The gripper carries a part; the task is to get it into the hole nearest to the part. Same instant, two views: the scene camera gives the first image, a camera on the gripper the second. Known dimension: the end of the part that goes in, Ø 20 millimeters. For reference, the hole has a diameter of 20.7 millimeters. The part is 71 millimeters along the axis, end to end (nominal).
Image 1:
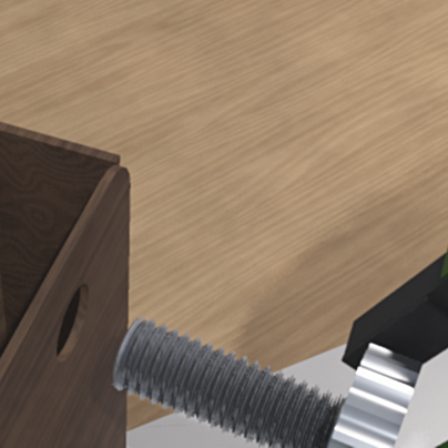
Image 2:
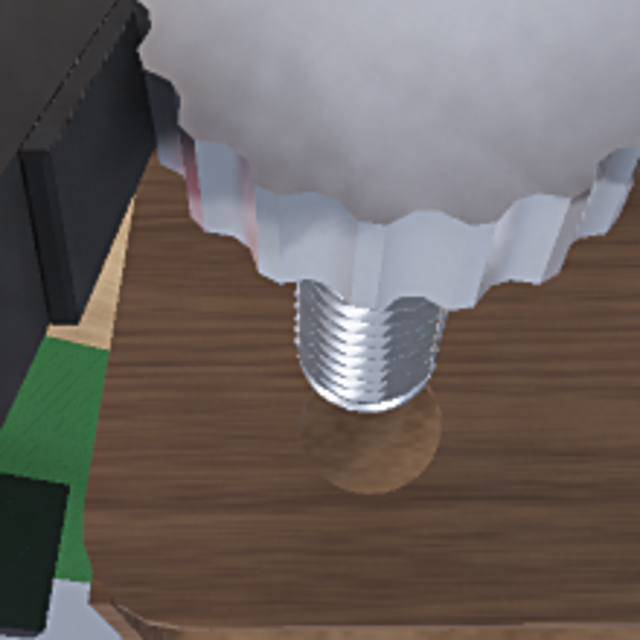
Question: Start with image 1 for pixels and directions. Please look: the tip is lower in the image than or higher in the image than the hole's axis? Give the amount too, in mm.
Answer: 2.8 mm lower

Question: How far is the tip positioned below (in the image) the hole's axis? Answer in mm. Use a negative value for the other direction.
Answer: 2.8

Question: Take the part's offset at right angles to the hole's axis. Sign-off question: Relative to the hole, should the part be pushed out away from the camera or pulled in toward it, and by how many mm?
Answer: In toward the camera, 4.4 mm

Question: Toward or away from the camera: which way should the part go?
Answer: Toward the camera

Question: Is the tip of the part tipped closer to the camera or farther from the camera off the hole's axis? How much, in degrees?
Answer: 2 degrees farther
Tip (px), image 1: x=127, y=350
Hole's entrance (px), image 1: x=73, y=322
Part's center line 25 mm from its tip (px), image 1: x=216, y=387
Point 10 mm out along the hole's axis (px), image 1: x=109, y=333
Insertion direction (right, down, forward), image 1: [-0.95, -0.26, 0.17]
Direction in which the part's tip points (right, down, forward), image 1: [-0.92, -0.33, 0.22]
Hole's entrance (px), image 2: x=370, y=422
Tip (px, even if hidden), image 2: x=367, y=346
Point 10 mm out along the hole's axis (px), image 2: x=368, y=395
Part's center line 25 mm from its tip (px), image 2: x=378, y=255
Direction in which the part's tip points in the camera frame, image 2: [-0.07, 0.61, 0.79]
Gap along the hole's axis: 14.7 mm
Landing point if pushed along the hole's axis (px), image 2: x=370, y=388
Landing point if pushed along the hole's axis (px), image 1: x=73, y=334

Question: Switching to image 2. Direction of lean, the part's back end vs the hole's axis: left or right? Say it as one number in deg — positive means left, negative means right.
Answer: -5

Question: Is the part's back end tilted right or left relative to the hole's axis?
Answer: Right
